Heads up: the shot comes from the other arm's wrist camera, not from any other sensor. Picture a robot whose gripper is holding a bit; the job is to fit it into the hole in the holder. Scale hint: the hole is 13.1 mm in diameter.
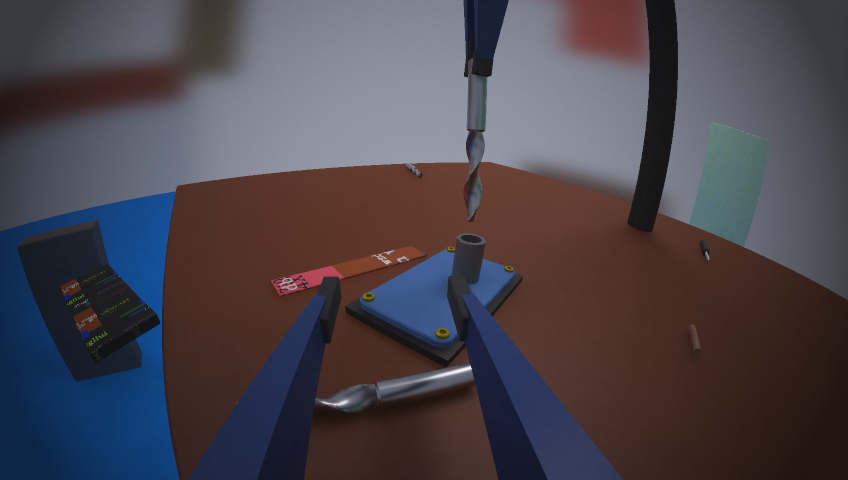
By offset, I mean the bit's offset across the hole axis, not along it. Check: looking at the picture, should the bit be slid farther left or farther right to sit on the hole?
Farther right
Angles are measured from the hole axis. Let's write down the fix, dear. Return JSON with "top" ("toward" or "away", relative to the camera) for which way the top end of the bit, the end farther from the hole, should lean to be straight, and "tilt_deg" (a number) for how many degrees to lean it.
{"top": "toward", "tilt_deg": 4}
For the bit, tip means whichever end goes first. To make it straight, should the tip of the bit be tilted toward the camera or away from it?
The tip should be tilted 4° away from the camera.
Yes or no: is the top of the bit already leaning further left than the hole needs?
yes
